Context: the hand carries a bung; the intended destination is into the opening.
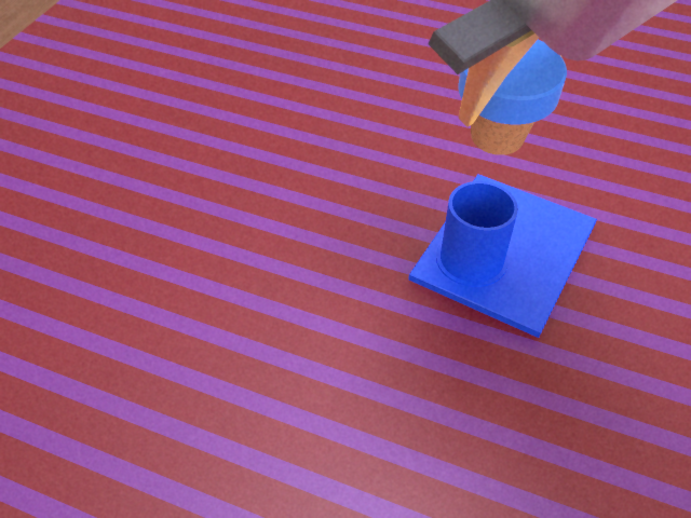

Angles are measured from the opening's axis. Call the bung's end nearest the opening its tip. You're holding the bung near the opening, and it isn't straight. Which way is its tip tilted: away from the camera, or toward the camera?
away
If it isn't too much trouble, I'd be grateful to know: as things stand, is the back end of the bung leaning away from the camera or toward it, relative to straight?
Toward
